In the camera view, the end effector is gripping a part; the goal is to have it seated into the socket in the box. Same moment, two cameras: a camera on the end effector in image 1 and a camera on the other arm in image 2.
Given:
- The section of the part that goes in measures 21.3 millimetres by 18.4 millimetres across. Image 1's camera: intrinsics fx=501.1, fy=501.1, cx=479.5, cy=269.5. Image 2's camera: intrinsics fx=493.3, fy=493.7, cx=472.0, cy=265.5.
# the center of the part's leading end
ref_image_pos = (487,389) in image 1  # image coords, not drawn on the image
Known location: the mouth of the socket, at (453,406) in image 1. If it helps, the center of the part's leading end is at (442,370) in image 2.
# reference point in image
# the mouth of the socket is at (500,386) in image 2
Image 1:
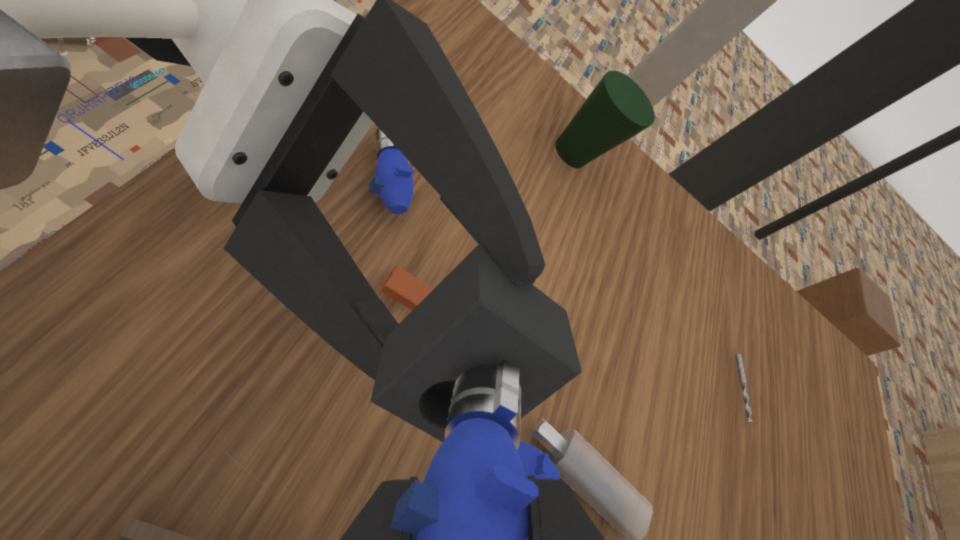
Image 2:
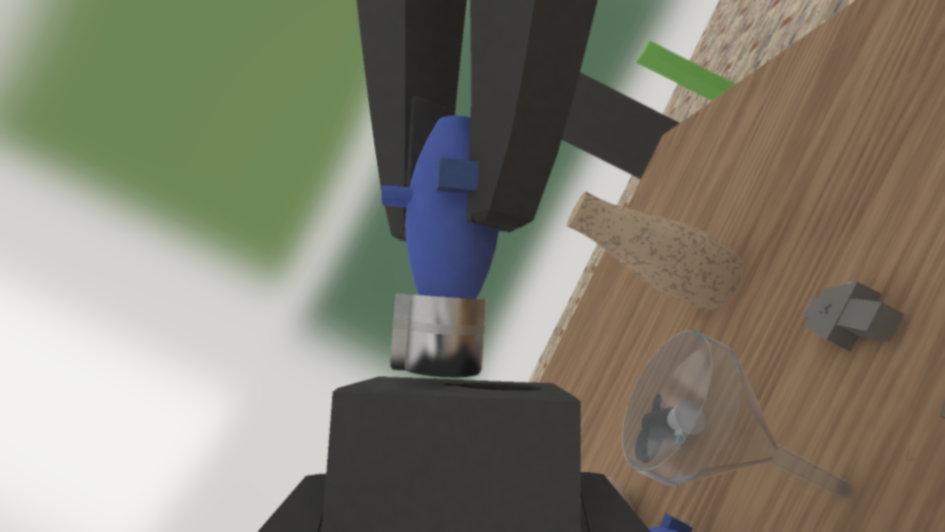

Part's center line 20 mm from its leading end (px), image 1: (480,448)
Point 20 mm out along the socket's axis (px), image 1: (450,465)
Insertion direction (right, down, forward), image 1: [-0.01, -0.53, 0.85]
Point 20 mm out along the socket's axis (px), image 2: (502,299)
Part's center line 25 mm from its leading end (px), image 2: (449,263)
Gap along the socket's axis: 3.0 mm
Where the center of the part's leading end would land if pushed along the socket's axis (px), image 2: (441,383)
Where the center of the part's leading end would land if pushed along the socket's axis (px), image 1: (487,381)
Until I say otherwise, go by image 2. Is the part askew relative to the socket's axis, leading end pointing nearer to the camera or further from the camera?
Further
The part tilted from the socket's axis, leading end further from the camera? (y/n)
Yes
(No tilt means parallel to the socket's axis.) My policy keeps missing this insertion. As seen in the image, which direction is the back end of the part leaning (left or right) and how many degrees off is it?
Right, 1.8 degrees
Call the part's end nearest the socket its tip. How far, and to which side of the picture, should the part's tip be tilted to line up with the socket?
1.8° to the right
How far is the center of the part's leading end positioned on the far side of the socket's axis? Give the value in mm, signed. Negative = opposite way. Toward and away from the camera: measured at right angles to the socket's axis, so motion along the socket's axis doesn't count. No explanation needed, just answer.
1.7
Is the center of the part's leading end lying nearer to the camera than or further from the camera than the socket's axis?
Further
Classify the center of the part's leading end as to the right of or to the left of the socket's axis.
Left
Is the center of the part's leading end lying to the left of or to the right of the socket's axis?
Left
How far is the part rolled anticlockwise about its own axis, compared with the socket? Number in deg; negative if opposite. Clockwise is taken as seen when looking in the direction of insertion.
10.4
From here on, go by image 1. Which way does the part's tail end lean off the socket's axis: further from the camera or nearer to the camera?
Nearer
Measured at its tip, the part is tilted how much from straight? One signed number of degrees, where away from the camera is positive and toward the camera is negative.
+2.4°
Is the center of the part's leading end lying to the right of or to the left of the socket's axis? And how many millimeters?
9.6 mm right
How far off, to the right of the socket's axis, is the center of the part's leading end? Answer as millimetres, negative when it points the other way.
9.6
